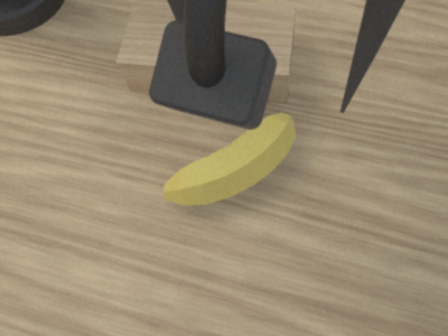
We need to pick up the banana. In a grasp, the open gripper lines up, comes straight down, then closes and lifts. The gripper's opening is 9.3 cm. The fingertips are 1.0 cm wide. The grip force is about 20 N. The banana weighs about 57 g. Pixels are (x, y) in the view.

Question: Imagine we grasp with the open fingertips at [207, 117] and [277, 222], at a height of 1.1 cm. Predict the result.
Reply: It's held firmly, and lifts cleanly.
